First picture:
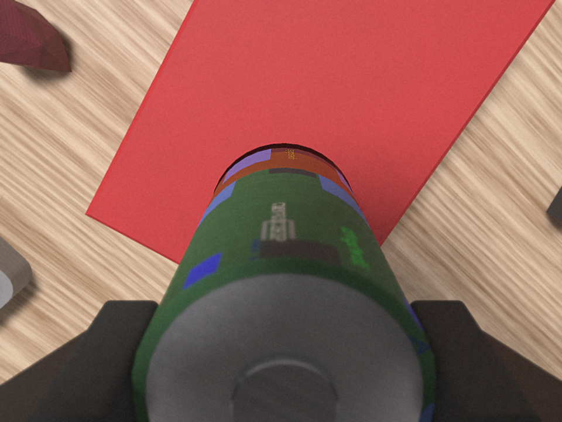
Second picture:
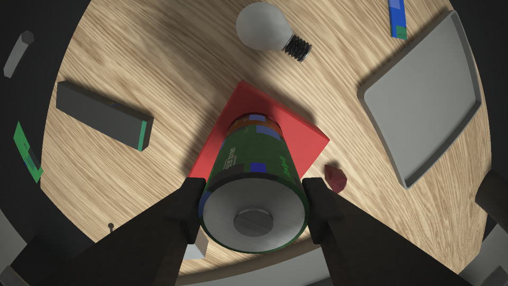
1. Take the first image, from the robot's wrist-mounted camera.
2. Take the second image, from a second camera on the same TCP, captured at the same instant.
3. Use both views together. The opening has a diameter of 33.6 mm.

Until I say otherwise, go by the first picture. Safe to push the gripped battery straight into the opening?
Yes. It's lined up and straight, so push it straight in.
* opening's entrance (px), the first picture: (283, 214)
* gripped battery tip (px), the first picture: (283, 220)
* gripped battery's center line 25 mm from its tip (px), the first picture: (283, 265)
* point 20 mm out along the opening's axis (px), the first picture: (283, 247)
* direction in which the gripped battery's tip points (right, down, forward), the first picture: [0.00, -0.30, 0.95]
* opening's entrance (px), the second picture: (254, 140)
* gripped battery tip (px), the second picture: (254, 143)
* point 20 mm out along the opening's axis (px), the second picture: (254, 155)
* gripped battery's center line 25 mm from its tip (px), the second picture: (254, 164)
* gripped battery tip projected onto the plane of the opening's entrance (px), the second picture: (254, 140)
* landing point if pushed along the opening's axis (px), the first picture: (283, 214)
